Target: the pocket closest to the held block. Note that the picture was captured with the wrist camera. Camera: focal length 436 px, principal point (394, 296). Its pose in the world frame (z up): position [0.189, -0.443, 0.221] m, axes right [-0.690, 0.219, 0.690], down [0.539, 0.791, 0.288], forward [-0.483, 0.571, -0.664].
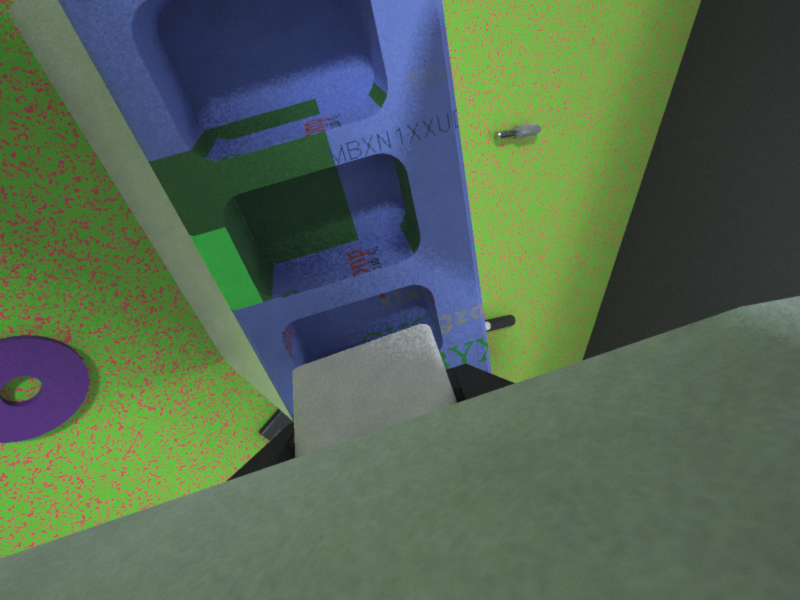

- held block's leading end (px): (371, 368)
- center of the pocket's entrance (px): (366, 341)
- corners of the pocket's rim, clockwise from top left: (274, 326), (429, 279), (445, 354), (310, 397)
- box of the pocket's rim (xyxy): [274, 279, 445, 397]
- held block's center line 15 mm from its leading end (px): (380, 416)
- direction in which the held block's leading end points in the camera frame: [-0.20, -0.67, 0.72]
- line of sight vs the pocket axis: 39 degrees
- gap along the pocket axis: 15 mm
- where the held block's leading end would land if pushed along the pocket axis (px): (363, 335)
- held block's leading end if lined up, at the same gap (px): (374, 374)
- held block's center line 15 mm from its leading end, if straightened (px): (380, 410)
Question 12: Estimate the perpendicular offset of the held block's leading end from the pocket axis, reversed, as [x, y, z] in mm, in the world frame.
[-0.2, 2.4, 0.1]
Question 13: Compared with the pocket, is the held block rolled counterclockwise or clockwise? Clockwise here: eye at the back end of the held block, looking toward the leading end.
counterclockwise
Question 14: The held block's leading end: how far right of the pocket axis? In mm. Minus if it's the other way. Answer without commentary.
0
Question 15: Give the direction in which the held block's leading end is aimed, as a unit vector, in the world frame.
[-0.57, -0.16, -0.81]
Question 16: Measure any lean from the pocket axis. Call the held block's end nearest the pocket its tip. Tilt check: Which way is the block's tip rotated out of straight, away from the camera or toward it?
The tip is rotated 9° toward the camera.
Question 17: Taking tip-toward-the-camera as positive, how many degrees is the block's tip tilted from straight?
9 degrees
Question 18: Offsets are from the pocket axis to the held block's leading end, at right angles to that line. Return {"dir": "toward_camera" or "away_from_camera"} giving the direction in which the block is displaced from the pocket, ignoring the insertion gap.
{"dir": "toward_camera"}
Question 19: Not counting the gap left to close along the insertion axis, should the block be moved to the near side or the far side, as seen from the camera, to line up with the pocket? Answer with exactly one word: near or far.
far
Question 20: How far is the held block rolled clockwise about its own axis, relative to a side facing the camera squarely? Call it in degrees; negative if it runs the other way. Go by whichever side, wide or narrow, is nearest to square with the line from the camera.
-11
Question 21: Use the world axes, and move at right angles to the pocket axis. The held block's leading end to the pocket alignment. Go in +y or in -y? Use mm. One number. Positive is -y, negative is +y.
-2
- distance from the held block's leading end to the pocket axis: 2 mm
